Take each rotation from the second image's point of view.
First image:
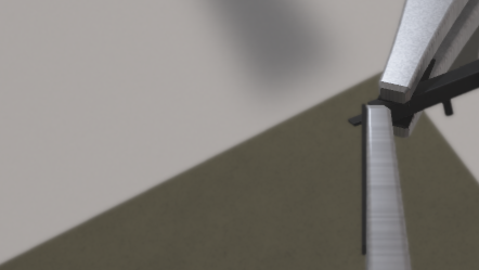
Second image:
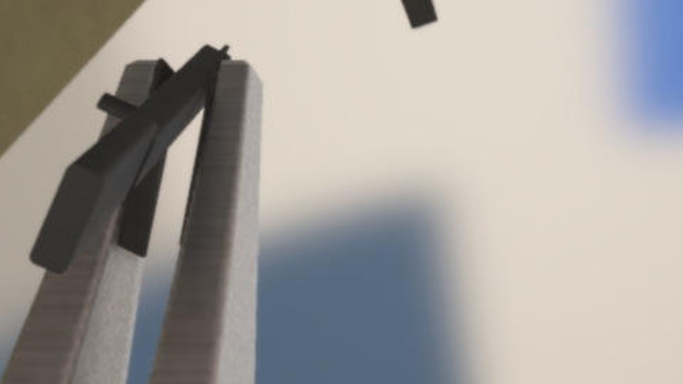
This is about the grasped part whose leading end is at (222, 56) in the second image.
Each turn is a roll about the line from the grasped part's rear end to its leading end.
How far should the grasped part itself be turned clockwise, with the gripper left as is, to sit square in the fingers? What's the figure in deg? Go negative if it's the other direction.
-29
